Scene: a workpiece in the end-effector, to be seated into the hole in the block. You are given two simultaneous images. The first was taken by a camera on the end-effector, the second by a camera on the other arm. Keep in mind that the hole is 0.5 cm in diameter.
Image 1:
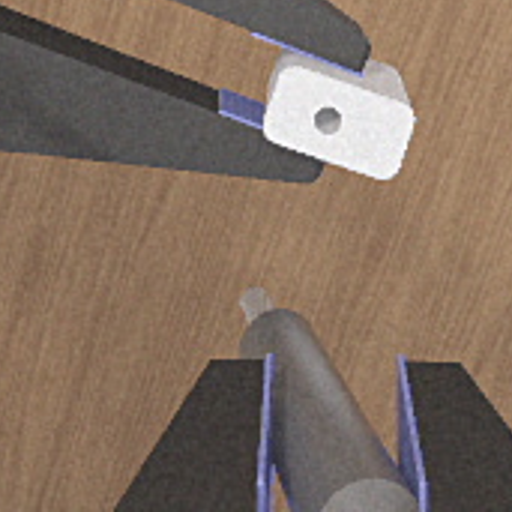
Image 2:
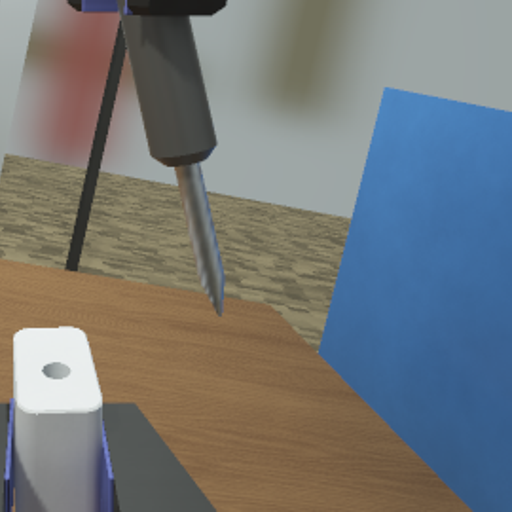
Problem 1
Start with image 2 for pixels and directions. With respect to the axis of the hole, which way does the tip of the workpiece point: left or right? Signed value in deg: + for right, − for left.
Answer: 14

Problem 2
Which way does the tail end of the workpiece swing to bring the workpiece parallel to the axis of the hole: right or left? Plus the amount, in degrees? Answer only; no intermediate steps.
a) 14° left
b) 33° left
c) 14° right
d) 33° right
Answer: c

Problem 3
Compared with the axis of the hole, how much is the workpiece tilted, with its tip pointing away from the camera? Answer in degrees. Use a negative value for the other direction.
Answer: -5

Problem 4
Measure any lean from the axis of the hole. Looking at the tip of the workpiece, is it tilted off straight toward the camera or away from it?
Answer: Toward
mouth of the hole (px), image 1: (327, 120)
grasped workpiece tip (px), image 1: (248, 288)
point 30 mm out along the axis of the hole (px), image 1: (332, 184)
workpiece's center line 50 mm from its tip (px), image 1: (311, 423)
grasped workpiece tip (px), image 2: (220, 316)
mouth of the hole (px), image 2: (56, 370)
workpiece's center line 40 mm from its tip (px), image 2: (168, 80)
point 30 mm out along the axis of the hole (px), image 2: (58, 202)
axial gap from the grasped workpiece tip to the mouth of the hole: 11.8 mm
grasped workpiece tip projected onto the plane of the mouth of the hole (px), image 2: (217, 382)
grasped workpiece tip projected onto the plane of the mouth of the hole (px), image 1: (252, 256)
